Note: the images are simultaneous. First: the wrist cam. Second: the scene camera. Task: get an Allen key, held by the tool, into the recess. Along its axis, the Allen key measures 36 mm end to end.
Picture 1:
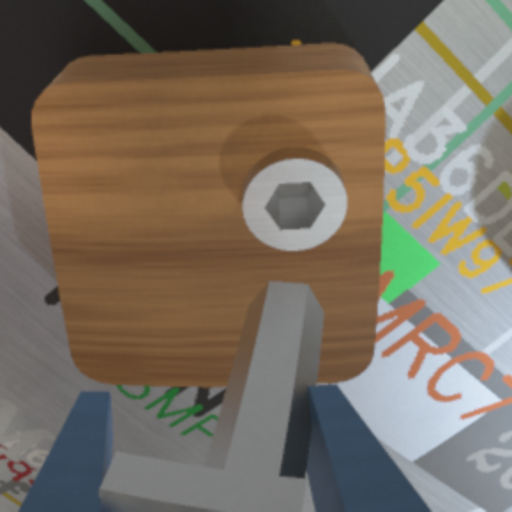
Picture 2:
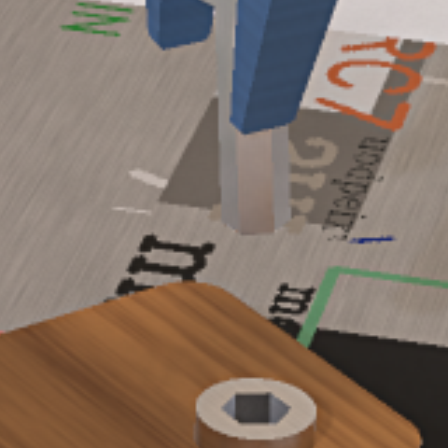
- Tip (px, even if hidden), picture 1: (286, 306)
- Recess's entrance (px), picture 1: (295, 206)
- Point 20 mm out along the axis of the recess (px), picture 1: (301, 279)
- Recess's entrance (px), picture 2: (256, 408)
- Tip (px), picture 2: (256, 224)
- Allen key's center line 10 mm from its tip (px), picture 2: (254, 152)
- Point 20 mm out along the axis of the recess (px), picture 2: (261, 273)
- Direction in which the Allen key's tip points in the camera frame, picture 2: [0.04, 0.95, 0.30]
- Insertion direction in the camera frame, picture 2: [-0.01, 0.92, 0.40]
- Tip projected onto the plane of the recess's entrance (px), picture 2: (249, 401)
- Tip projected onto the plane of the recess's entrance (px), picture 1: (281, 205)

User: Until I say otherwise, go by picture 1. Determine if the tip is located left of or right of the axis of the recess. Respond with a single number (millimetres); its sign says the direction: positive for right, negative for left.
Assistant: -2.0

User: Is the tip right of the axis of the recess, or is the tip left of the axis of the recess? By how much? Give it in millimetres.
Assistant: Left, 2.0 mm

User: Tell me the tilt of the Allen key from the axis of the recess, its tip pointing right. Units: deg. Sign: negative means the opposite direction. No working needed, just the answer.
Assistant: 6.9

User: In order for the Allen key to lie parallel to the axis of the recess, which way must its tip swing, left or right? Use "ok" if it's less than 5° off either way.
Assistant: Left

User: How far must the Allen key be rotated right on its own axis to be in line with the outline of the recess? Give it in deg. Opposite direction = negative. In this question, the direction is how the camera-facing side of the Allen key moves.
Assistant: -4.5

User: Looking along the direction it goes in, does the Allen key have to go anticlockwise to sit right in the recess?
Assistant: Yes

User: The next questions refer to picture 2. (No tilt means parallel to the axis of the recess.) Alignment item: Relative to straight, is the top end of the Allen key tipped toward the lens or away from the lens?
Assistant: The top end is tipped 5.8° away from the lens.
